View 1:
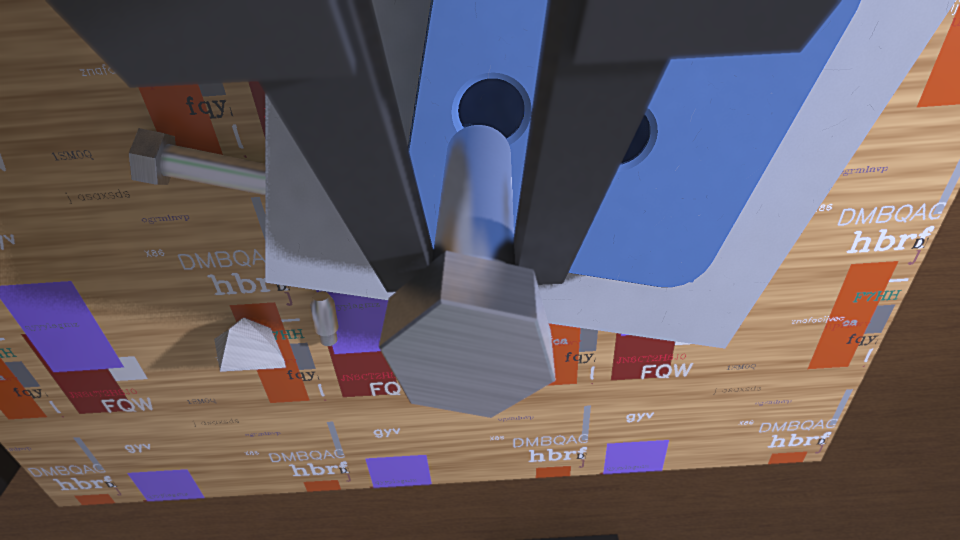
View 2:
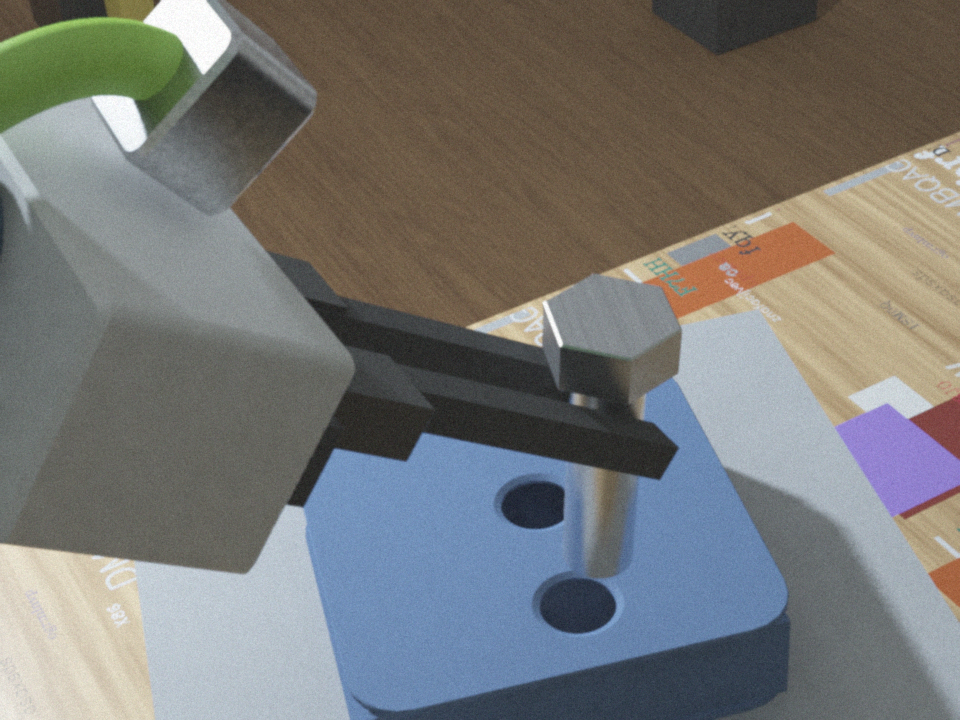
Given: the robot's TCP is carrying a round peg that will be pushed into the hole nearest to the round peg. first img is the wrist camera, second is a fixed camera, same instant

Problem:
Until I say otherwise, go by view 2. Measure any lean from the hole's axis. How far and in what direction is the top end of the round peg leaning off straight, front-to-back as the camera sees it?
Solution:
2° toward the camera

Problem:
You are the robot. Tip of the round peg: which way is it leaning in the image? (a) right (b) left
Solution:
b

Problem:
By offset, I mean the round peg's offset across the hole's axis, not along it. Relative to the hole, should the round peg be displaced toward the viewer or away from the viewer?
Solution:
Away from the viewer

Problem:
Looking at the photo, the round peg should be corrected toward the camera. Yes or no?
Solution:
No

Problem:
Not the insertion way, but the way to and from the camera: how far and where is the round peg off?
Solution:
2 mm too close to the camera

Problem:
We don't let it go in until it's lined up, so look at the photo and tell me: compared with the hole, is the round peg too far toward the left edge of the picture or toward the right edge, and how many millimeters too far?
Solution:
Toward the right edge, 6 mm
